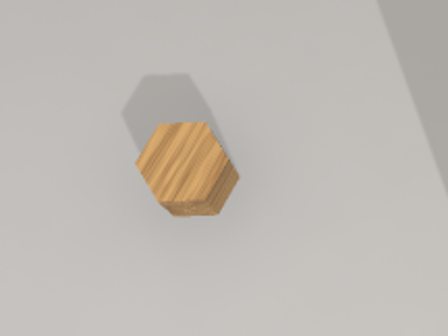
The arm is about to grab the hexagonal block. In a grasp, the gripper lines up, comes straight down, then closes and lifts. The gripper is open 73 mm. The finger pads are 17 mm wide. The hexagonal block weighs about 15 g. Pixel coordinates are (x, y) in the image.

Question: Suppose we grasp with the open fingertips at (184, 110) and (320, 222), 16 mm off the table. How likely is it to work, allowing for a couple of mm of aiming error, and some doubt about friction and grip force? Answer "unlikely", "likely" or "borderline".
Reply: unlikely
